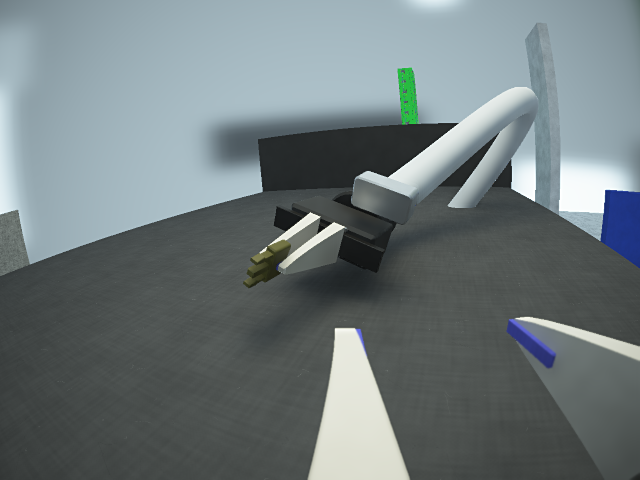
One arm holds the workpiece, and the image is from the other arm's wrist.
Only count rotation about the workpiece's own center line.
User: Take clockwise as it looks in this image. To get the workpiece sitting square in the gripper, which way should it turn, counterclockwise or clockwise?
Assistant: counterclockwise
